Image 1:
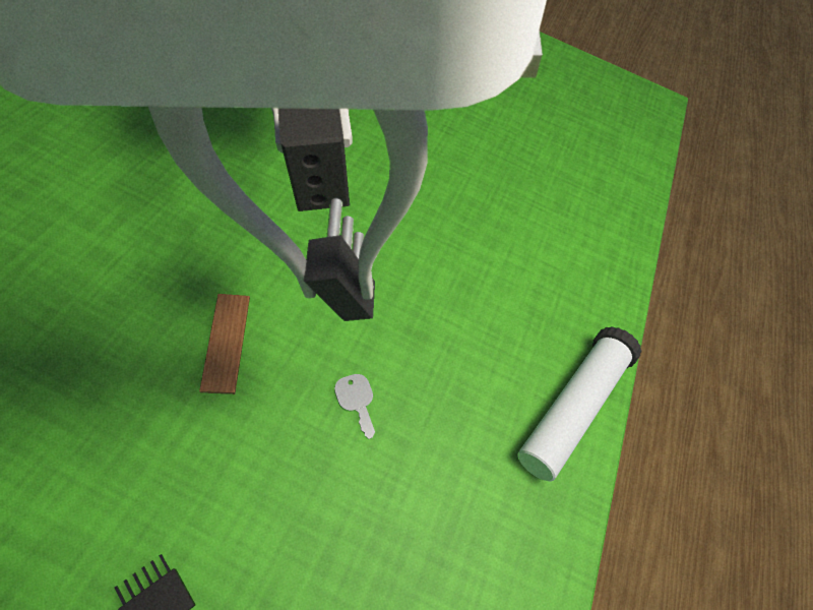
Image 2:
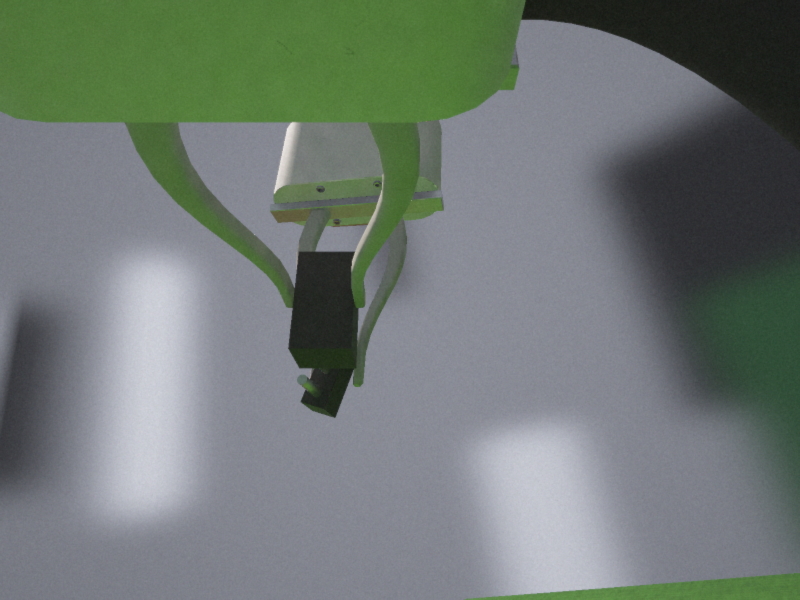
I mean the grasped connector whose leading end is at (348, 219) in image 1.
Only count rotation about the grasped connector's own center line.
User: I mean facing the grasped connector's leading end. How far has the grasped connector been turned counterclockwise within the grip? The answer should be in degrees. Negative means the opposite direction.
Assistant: -16

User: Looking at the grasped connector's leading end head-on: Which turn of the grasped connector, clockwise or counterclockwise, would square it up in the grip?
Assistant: counterclockwise

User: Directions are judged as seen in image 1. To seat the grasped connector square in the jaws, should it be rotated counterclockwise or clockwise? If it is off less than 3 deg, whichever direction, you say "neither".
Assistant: clockwise

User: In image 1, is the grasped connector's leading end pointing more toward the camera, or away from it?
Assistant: away

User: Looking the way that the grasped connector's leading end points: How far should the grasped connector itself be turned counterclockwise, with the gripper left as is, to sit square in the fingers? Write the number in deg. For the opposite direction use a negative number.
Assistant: -16
